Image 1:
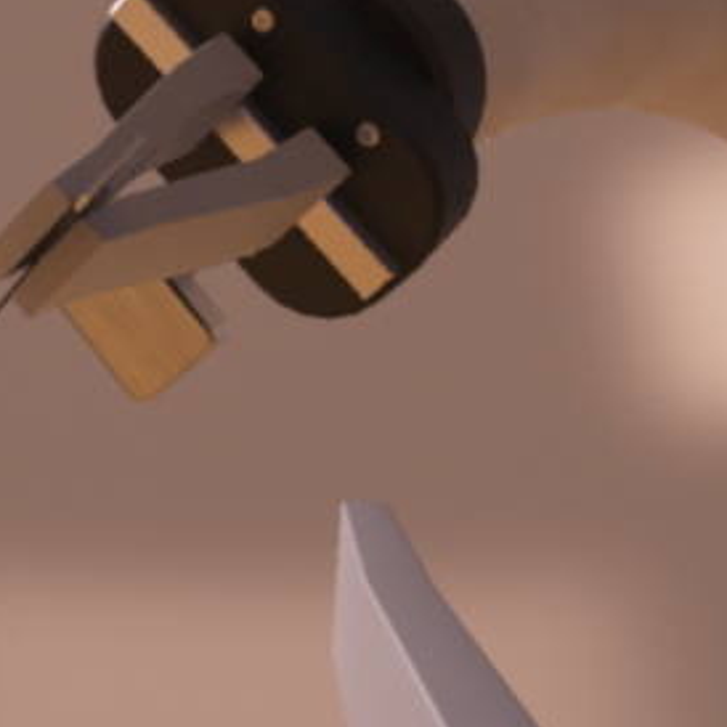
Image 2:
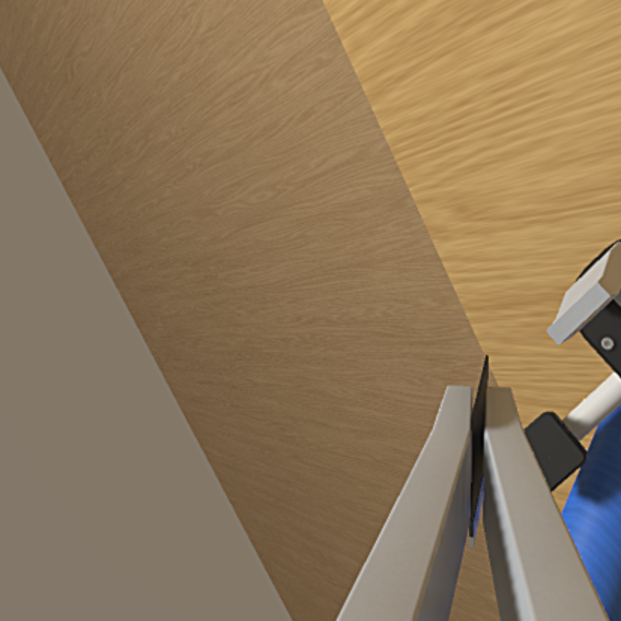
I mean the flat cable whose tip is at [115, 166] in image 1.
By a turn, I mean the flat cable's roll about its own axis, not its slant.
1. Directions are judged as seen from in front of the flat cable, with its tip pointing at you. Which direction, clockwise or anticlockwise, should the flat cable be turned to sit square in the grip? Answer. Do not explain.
clockwise
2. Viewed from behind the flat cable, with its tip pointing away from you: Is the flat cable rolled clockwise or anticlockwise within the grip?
clockwise
